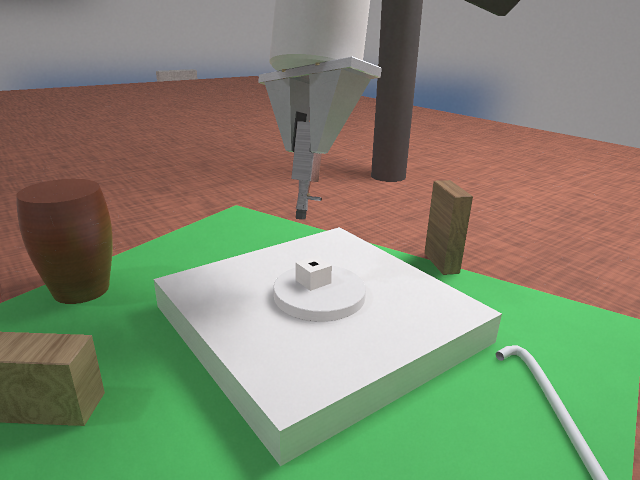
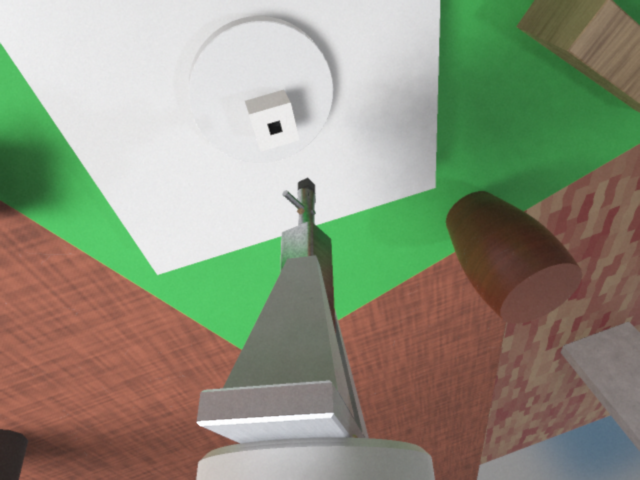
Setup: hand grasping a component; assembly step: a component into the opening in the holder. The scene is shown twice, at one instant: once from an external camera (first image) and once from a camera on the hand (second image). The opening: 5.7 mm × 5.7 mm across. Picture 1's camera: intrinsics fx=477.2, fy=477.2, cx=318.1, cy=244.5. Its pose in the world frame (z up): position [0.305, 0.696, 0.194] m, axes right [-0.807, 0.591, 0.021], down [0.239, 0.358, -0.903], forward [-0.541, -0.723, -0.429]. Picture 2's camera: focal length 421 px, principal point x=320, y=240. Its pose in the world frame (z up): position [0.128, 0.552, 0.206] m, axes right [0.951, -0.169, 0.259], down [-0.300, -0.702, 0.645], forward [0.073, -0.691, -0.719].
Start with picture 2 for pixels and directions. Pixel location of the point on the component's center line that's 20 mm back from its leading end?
x=306, y=224

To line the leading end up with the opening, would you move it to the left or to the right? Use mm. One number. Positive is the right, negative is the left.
-3

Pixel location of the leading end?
x=306, y=182

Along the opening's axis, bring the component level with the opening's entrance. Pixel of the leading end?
x=290, y=144

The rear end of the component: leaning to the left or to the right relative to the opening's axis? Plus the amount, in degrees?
17 degrees left

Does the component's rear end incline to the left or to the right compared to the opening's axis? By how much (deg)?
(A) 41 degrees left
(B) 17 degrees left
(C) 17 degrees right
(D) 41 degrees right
B

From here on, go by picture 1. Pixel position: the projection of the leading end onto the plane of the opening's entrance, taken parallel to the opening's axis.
x=300, y=260

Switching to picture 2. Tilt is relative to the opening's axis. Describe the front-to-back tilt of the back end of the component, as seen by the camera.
Leaning away from the camera

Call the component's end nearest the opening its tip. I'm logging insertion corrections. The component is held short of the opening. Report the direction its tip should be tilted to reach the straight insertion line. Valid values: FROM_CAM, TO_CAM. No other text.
FROM_CAM

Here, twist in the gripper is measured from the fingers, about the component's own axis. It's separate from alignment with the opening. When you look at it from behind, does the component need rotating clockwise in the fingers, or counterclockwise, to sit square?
clockwise

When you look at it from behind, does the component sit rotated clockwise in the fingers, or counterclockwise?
counterclockwise

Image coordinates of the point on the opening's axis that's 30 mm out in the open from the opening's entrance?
x=289, y=165

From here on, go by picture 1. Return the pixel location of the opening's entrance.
x=313, y=263

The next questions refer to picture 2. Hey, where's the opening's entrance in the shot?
x=275, y=127

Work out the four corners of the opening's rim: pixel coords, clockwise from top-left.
x=266, y=123, x=280, y=119, x=283, y=132, x=270, y=135

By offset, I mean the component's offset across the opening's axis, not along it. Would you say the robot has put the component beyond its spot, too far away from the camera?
Yes

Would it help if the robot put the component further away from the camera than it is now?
No

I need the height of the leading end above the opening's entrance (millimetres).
30

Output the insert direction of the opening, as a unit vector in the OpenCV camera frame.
[-0.26, -0.65, 0.72]

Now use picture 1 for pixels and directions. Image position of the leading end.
x=300, y=219

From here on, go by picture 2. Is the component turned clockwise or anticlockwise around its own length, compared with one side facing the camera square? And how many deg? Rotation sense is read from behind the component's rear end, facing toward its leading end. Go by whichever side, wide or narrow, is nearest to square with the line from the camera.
34 degrees anticlockwise

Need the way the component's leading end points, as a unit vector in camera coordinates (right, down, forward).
[-0.02, -0.83, 0.56]

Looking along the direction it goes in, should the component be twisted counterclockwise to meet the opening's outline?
No.

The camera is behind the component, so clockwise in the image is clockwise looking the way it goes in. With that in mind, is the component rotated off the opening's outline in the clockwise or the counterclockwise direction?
It's rotated off in the counterclockwise direction.

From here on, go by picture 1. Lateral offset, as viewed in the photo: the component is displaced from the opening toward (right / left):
Left
